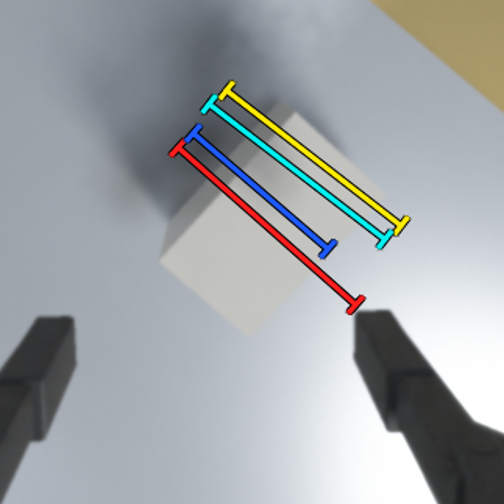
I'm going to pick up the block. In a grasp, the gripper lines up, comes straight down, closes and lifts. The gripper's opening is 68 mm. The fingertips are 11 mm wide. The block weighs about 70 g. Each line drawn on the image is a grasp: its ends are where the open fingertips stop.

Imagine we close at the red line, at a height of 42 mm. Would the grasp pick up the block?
No.
